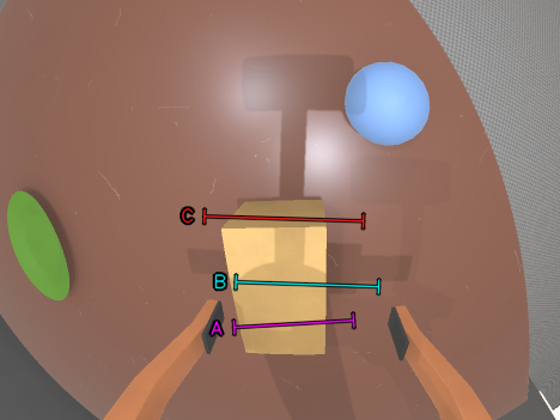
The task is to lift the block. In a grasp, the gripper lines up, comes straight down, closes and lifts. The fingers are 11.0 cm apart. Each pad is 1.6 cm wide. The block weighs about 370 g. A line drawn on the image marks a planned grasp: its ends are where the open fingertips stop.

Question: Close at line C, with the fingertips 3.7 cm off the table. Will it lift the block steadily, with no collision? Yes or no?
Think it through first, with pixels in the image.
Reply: Open fingertips: [204, 216] and [363, 221]
Way in: clear.
The fingers overlap it by 2.3 cm from their tips.
Width at the pads: 6.2 cm
Once gripped, the pads press on it head-on.
Weight: about 370 g
Center of mass: [283, 278], 5.1 cm horizontally from the middle of where it's gripped
The pads can hold that.
Answer: Yes
